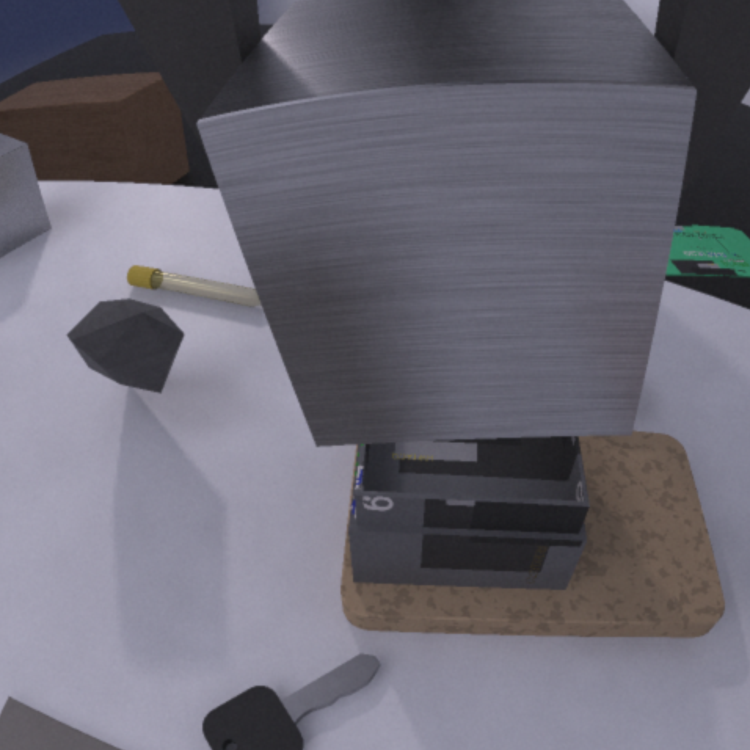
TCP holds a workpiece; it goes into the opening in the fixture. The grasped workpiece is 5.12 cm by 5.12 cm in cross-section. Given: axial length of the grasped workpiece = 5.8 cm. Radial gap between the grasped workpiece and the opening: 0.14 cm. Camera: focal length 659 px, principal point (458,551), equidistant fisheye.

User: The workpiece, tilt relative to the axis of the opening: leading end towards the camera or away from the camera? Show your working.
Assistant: If it were straight, the workpiece would be seen about 53° from end-on
It's seen about 48° from end-on
Its back end leans 53 - 48 = 5° towards the camera, so its leading end points away from the camera
Answer: Away

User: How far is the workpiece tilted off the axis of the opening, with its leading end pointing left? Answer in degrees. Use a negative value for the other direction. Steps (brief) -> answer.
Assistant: Leading end at (471,331)
50 mm back along its center line: (450,74)
If it were straight, that would be at (505,67)
The difference has a component of 51.9 px left
At about 7.3 px/mm, that's 51.9 / 7.3 = 7.1 mm
Its back end leans asin(7.1 / 50) = 8° that way, so its leading end points right
Answer: -8

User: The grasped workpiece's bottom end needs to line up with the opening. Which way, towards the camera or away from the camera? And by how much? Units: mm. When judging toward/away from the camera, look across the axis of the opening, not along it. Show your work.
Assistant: Leading end at (471,331), opening at (472,415)
Gap along the axis ≈ 47.7 mm
Pushed straight in, it lands at (451,491)
Its miss has a component of 78.2 px towards the camera
Scale that way ≈ 2.95 px/mm
Offset = 78.2 / 2.95 = 26.5 mm
Answer: Away, 26.5 mm

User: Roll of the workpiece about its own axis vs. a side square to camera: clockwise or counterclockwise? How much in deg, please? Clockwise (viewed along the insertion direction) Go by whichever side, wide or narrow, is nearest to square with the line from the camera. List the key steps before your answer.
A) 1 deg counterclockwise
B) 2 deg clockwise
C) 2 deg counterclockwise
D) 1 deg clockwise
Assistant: Across its leading end, its midline runs from (334,340) to (609,328)
Square to the camera, that would run from (334,344) to (608,325)
So it's rolled about 2° clockwise
Answer: B

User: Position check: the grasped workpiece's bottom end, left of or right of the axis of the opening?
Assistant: Left

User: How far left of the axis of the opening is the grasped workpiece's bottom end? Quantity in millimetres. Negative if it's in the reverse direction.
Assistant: 2.5

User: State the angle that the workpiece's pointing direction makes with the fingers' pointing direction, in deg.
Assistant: 5 deg

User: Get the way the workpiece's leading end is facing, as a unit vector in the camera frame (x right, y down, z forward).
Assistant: [0.07, 0.48, 0.88]
